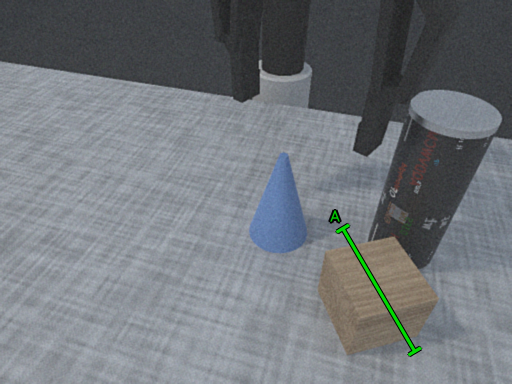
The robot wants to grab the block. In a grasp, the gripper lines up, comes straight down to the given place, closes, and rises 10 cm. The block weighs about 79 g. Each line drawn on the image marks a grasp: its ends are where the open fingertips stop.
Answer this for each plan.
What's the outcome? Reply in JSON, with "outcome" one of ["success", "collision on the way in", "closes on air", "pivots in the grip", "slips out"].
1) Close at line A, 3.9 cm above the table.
{"outcome": "success"}
